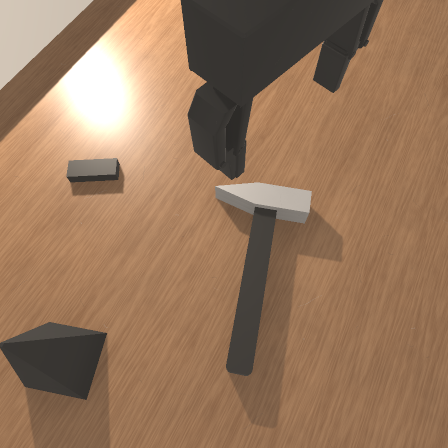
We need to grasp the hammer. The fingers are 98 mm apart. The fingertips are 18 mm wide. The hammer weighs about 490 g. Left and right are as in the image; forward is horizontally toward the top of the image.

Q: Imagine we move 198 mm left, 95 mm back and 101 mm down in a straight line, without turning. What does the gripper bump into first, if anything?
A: Nothing
